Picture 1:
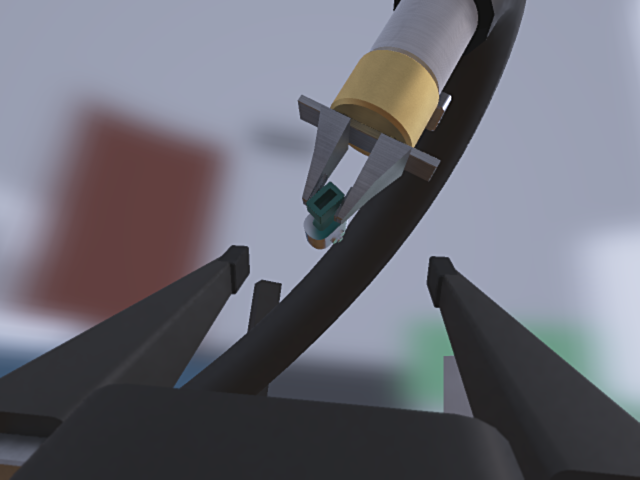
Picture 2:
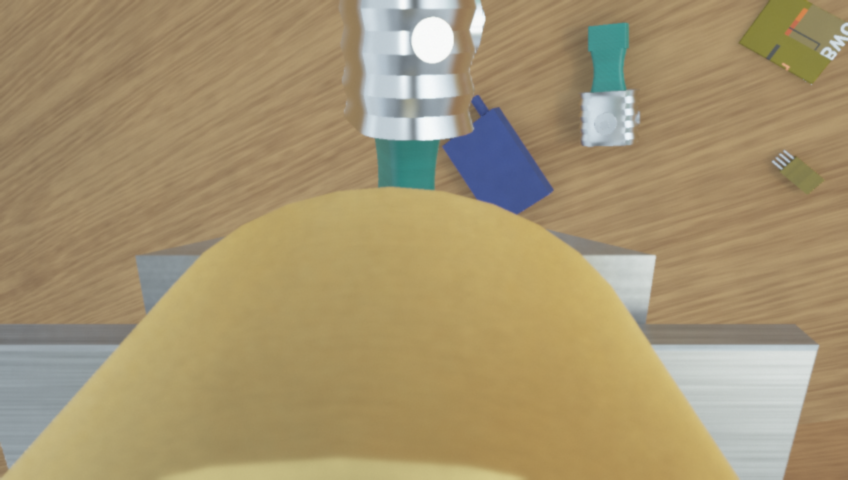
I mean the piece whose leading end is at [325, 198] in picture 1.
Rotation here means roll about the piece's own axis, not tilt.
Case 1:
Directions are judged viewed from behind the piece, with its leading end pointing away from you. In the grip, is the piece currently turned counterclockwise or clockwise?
counterclockwise

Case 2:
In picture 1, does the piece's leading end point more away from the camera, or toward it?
toward

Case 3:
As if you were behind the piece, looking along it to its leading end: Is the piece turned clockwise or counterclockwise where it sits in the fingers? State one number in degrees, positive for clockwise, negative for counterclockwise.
-17
